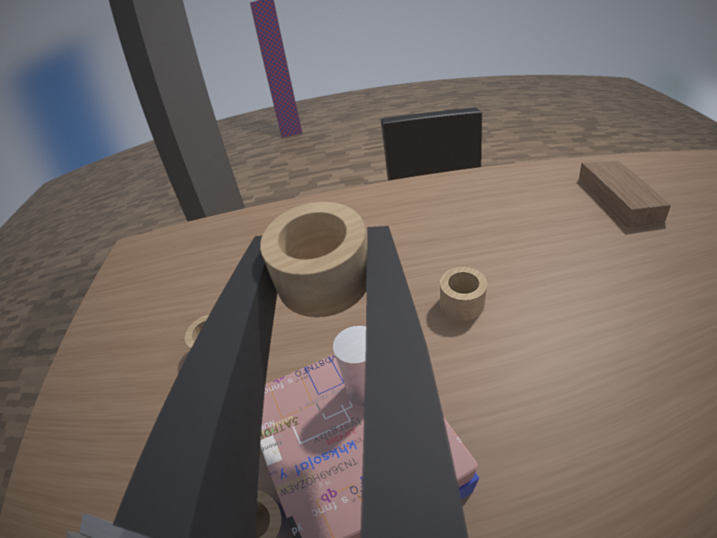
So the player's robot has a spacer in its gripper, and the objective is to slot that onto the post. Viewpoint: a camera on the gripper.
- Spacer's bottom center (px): (323, 279)
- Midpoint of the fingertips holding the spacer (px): (323, 241)
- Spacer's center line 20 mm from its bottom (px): (312, 235)
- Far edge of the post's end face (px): (351, 326)
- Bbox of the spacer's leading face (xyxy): [277, 246, 370, 317]
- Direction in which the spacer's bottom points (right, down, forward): [0.11, 0.68, 0.73]
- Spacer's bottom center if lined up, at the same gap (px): (340, 278)
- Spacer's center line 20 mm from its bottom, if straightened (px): (310, 231)
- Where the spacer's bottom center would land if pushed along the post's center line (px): (341, 344)

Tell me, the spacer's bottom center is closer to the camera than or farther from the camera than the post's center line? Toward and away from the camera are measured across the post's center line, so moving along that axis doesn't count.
Farther

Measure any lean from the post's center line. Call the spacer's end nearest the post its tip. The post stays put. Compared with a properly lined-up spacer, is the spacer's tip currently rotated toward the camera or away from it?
The tip is rotated 7° away from the camera.
